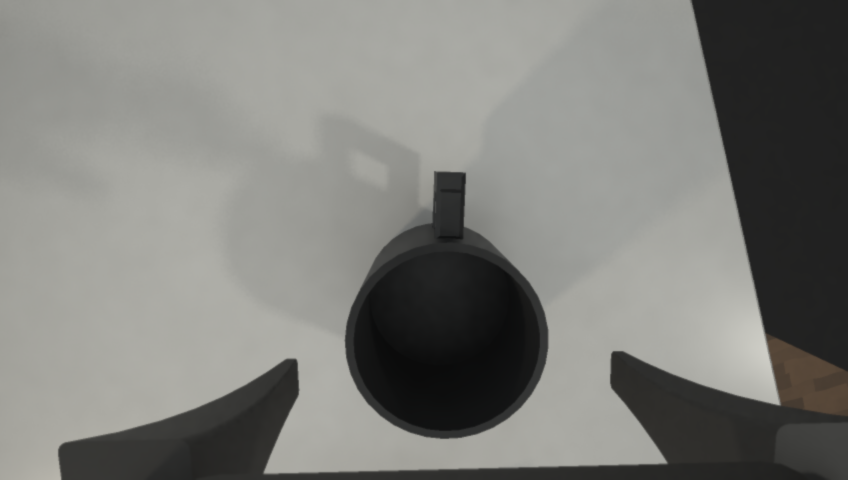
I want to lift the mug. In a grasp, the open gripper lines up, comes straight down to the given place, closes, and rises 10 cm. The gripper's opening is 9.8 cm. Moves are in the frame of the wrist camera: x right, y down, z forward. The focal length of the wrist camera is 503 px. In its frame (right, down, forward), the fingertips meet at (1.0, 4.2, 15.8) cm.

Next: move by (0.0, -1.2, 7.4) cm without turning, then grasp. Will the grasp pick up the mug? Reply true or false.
true

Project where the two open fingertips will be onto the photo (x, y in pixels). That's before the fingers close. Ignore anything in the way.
(338, 307) and (551, 302)

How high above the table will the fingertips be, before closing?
4.6 cm

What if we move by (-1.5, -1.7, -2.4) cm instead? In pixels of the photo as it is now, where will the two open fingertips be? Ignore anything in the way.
(217, 337) and (586, 328)

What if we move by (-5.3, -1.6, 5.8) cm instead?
(207, 302) and (436, 297)

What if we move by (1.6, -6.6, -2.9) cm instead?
(332, 149) and (714, 142)

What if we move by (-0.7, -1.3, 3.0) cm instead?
(298, 320) and (560, 314)
